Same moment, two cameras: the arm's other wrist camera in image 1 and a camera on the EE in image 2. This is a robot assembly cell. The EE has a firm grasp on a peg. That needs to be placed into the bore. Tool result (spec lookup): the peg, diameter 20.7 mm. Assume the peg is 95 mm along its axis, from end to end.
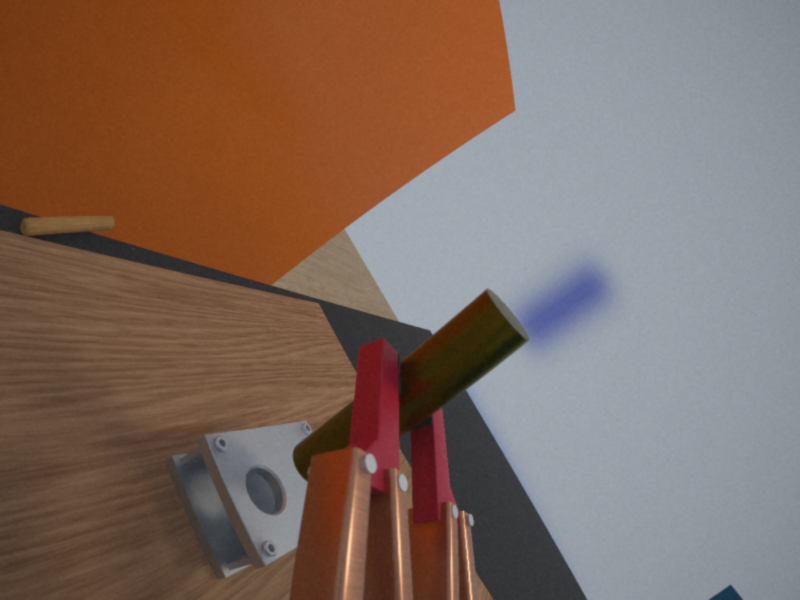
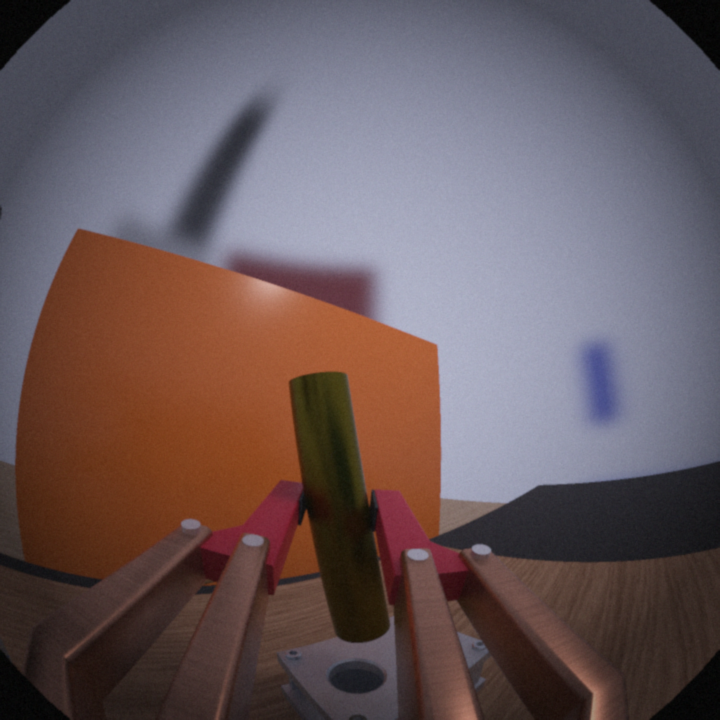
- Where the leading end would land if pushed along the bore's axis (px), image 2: (360, 671)
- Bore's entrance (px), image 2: (356, 675)
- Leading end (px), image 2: (362, 626)

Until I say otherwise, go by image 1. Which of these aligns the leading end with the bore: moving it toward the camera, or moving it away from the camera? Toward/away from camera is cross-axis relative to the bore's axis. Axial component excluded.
Toward

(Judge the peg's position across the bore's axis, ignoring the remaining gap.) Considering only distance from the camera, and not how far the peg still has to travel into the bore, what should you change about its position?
Move it closer to the camera
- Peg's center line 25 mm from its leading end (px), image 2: (350, 574)
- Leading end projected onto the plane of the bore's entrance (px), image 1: (269, 486)
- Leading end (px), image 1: (313, 463)

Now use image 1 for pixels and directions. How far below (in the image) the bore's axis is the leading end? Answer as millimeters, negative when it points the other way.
-0.9

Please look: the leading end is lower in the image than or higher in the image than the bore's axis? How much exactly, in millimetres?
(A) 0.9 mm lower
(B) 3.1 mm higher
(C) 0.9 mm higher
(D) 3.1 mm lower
C
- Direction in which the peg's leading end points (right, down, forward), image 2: [0.16, 0.95, -0.26]
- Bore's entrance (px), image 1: (266, 489)

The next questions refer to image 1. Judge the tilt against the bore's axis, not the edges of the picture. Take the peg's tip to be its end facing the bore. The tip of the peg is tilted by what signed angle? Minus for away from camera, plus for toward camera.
-8.9°

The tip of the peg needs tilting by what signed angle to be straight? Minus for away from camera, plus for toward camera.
+8.9°
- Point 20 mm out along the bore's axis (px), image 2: (357, 642)
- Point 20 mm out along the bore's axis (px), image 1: (299, 473)

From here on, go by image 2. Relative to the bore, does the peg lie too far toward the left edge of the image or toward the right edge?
It lies too far toward the right edge.

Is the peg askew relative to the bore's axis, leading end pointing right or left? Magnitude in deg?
10.4° right
